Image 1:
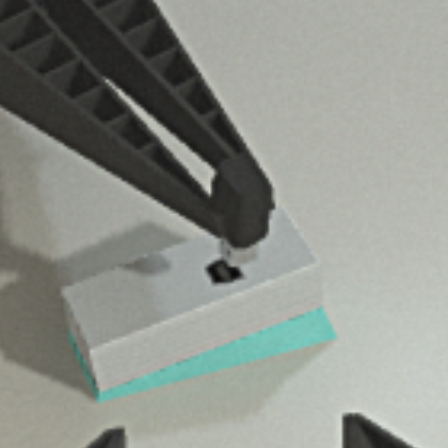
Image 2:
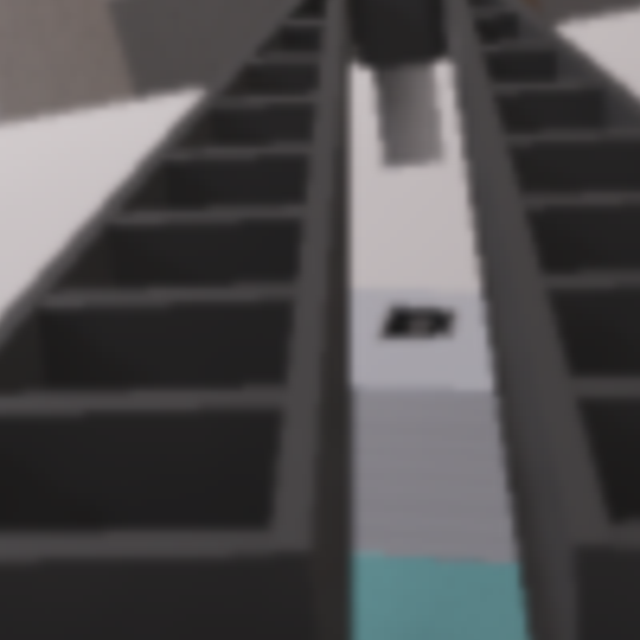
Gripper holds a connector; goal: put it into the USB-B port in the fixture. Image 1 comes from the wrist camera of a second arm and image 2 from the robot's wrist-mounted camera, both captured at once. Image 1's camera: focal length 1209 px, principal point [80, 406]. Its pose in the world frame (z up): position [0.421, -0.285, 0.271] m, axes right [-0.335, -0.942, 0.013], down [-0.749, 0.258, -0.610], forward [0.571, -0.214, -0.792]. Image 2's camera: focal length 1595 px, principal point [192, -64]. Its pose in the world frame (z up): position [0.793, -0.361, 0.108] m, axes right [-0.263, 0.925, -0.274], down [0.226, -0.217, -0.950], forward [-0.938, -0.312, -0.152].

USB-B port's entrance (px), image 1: [223, 271]
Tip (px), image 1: [236, 254]
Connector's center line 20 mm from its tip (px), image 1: [240, 206]
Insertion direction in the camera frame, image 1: [0.16, 0.55, 0.82]
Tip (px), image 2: [413, 159]
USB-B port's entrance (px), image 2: [418, 322]
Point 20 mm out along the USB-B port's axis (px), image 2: [405, 157]
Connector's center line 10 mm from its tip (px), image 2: [404, 75]
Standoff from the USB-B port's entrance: 16.2 mm
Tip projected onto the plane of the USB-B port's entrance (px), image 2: [423, 287]
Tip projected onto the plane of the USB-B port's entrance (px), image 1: [239, 293]
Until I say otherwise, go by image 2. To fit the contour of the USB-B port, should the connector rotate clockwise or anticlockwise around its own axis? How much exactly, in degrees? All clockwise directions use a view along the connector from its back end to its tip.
Unclear from this view: somewhere between 18 deg clockwise and 14 deg anticlockwise. A closer look or another angle would help.
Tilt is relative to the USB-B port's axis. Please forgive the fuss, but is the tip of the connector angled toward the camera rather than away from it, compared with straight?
Yes
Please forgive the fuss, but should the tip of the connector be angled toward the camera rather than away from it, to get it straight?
No
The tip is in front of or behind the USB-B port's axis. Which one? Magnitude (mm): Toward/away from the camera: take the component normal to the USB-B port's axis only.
9.2 mm behind
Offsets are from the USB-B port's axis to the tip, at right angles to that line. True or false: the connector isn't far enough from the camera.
False
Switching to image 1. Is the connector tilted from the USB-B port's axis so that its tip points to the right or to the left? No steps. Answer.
Left
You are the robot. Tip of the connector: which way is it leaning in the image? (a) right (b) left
b
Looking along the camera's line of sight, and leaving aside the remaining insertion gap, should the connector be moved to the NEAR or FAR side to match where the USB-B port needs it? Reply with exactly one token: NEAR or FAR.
FAR
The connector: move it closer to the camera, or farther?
Farther
